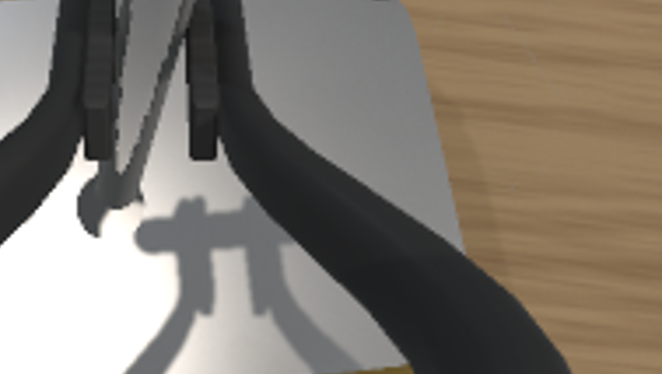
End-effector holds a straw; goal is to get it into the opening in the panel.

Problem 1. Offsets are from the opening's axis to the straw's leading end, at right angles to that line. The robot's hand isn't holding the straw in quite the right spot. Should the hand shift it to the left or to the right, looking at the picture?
It should shift it to the left.

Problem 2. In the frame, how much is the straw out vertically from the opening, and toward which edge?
3.8 mm, toward the bottom edge

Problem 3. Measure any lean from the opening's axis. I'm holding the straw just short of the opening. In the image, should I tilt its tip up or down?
Up

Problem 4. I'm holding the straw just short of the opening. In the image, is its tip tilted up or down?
Down

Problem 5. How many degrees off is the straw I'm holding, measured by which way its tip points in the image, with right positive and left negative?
-5°

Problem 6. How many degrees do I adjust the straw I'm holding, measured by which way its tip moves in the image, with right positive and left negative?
5°
